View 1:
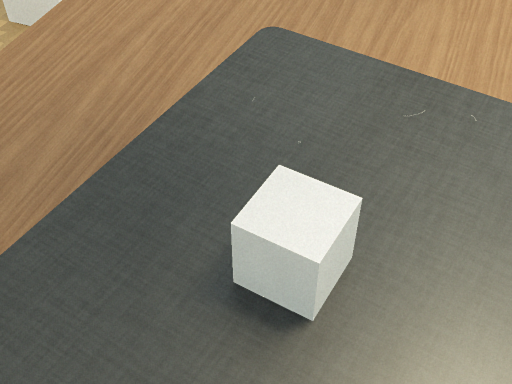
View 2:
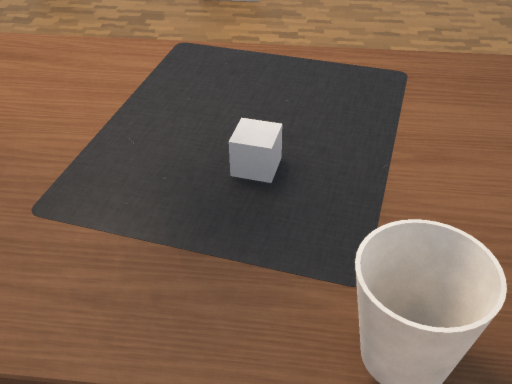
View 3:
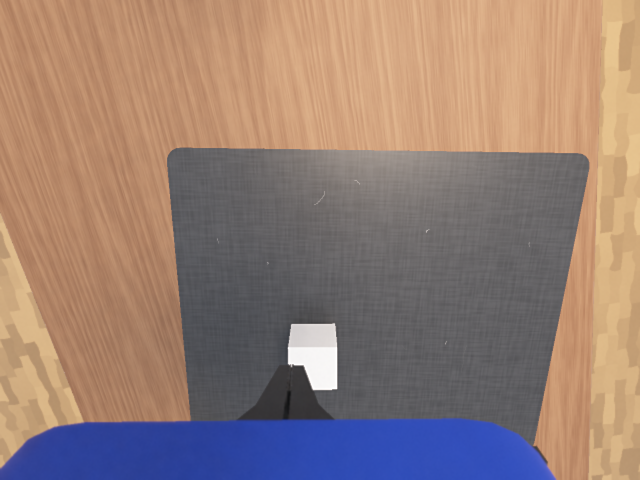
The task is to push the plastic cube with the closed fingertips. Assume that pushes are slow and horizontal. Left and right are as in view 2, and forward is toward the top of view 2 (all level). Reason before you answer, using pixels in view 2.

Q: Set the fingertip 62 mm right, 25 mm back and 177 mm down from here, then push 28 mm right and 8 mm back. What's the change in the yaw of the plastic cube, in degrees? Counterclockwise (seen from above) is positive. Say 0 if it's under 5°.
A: Center of mass: (256, 150)
Path: (210, 141) to (239, 146)
Looking along the push, its line passes 11 mm right of the center of mass.
Pushing on the right turns it counterclockwise.
Answer: 8
